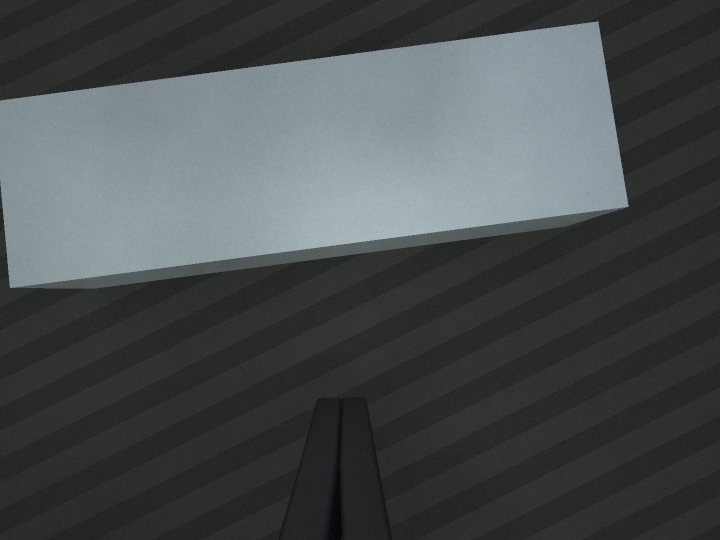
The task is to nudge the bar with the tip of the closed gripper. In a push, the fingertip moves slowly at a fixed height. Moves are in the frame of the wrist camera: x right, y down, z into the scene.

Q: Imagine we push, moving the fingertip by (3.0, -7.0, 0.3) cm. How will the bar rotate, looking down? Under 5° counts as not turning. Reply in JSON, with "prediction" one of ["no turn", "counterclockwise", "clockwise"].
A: {"prediction": "counterclockwise"}
